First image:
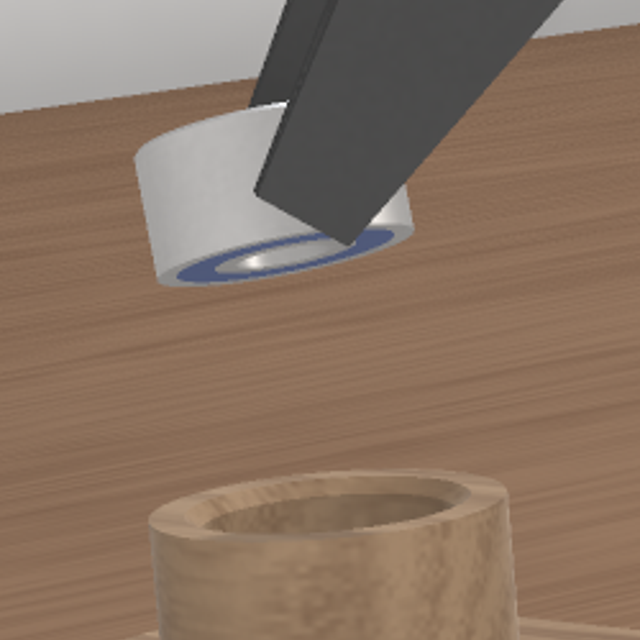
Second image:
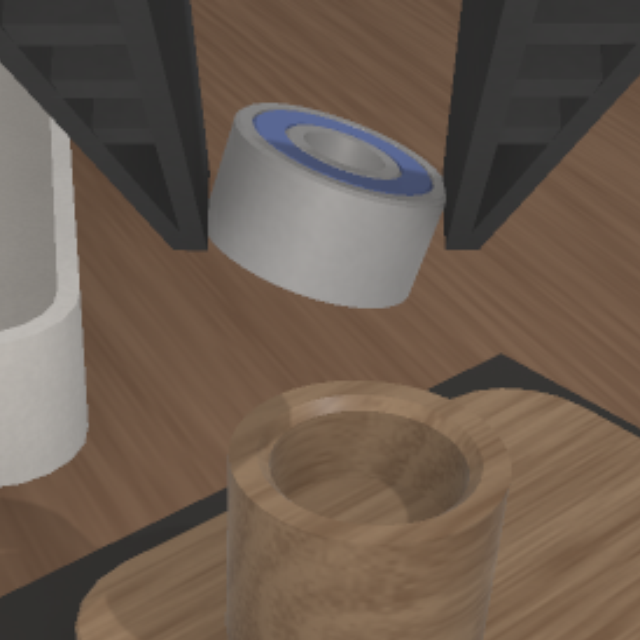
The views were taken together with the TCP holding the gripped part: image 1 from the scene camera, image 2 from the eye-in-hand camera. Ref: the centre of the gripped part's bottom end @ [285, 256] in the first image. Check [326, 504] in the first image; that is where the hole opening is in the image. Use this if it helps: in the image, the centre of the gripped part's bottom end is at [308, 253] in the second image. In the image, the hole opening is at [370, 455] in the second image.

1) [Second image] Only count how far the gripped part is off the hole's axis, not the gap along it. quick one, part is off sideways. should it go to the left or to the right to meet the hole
to the right
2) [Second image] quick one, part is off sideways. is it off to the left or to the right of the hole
to the left
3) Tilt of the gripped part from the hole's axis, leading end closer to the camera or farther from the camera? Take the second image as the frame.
closer
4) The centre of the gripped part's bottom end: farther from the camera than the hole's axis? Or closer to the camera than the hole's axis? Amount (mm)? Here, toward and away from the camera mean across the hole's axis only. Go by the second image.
farther, 1.3 mm
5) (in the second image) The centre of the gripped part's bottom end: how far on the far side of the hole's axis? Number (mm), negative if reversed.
1.3
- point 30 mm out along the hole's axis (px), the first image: [286, 55]
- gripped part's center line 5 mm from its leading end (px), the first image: [270, 180]
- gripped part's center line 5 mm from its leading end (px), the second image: [329, 193]
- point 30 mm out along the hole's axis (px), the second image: [402, 107]
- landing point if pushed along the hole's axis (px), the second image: [298, 441]
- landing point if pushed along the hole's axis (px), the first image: [309, 523]
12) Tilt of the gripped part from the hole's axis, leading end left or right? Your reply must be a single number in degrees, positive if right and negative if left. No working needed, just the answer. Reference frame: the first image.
6
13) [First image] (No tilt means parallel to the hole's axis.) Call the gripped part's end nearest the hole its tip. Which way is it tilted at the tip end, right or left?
right
